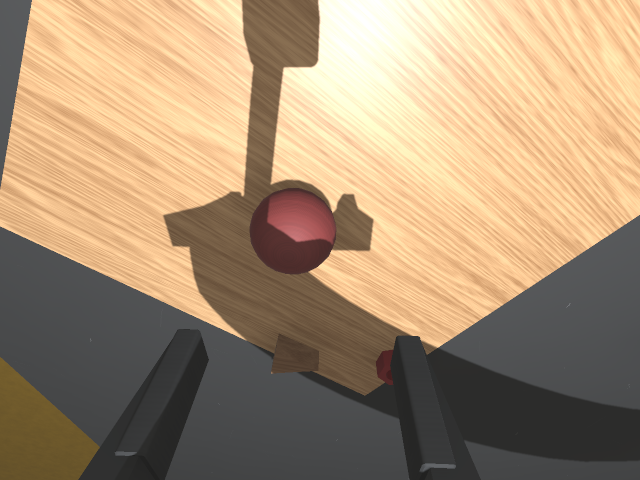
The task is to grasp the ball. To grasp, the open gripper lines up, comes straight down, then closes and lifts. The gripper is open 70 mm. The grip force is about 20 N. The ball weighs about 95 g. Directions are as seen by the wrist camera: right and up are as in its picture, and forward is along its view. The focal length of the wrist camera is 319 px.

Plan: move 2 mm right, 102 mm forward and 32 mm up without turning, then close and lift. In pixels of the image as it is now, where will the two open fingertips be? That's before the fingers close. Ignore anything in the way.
(261, 250) and (362, 252)

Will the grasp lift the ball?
No

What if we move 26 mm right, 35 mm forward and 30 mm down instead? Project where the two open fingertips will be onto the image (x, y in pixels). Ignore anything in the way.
(284, 384) and (430, 389)

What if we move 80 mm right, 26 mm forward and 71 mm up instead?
(399, 171) and (555, 174)
